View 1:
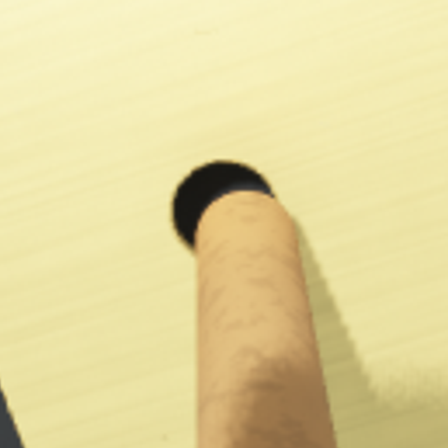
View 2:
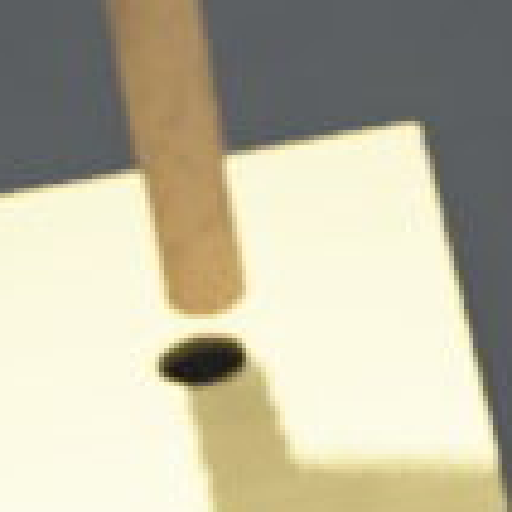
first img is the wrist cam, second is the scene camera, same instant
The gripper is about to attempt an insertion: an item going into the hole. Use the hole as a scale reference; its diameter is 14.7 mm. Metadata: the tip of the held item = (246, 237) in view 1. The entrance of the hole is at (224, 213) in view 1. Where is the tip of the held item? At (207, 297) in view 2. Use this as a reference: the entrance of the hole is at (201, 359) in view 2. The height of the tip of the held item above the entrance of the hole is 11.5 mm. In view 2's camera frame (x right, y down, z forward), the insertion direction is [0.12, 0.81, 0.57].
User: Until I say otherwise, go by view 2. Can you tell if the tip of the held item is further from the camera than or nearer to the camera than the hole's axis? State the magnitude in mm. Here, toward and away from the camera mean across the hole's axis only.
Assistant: 0.7 mm nearer
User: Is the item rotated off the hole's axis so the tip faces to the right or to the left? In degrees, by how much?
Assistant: 0.4 degrees left
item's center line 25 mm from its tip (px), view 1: (252, 306)
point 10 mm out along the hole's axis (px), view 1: (224, 235)
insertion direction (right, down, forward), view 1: [0.05, -0.24, 0.97]
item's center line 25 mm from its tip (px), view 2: (182, 163)
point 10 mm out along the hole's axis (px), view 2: (191, 306)
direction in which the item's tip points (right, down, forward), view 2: [0.11, 0.80, 0.59]
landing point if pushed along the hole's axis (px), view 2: (219, 358)
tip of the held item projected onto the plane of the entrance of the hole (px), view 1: (244, 211)
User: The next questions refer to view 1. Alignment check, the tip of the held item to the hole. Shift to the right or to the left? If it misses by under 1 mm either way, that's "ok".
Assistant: left
